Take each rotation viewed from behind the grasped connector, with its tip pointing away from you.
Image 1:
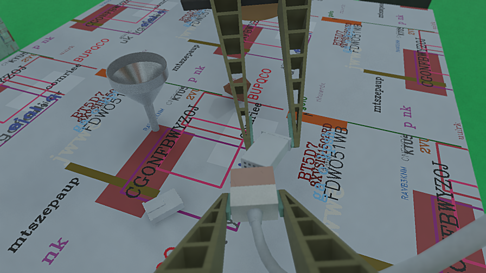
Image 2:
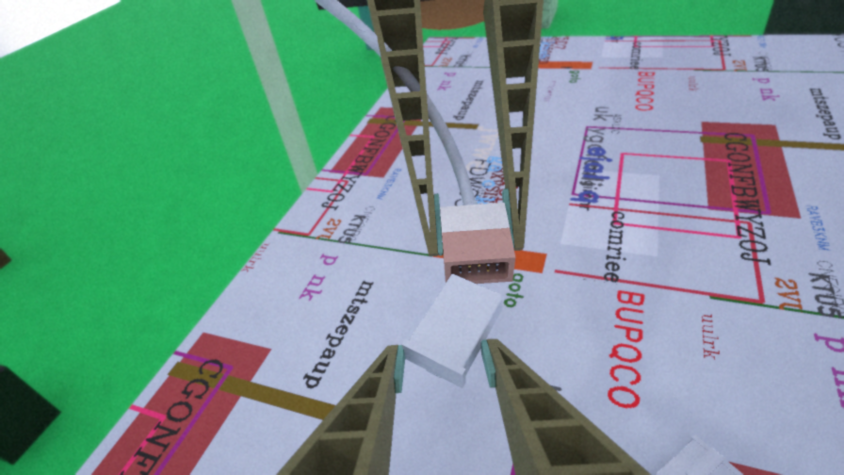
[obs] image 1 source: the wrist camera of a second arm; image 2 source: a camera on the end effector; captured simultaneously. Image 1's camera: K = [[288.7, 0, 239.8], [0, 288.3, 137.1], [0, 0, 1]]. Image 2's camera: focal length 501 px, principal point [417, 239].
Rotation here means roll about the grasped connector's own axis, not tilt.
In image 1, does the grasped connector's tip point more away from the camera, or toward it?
Toward
